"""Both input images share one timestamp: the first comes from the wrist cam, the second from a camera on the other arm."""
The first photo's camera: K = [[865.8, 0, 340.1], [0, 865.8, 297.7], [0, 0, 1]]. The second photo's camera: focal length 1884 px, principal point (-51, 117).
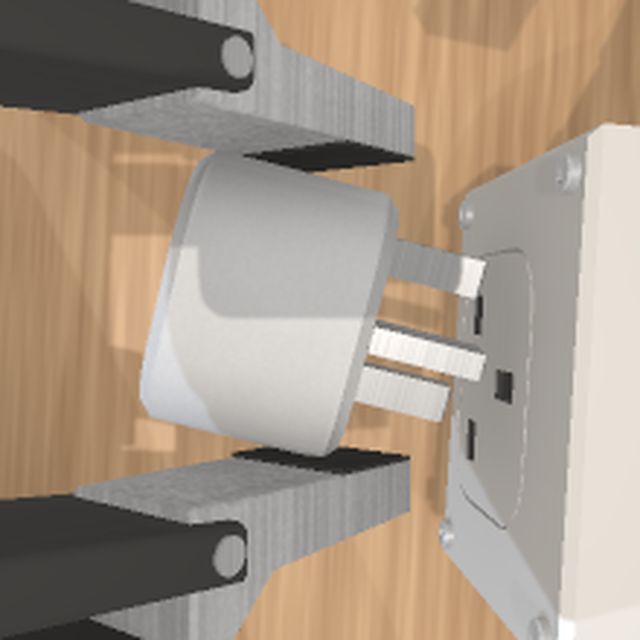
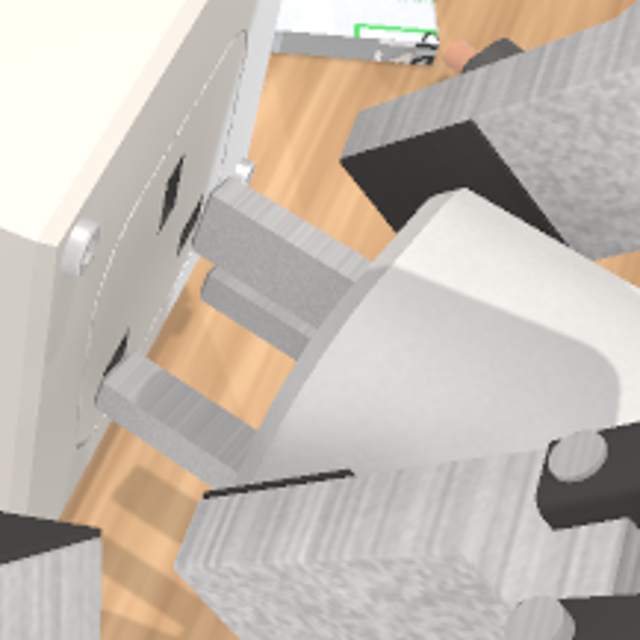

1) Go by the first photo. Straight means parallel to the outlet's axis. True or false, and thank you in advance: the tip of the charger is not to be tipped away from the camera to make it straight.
False
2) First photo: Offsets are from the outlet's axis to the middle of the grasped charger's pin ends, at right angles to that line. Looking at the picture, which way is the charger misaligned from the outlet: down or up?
Up
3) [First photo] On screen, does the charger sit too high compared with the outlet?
Yes
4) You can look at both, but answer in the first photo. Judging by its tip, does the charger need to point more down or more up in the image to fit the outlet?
up
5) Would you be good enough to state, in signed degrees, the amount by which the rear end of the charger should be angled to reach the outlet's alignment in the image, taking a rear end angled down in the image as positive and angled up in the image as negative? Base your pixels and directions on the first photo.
+11°
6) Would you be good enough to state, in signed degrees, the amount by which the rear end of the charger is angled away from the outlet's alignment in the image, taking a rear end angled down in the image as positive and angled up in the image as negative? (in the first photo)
-11°
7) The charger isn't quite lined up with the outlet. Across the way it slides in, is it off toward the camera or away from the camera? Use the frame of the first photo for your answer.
toward
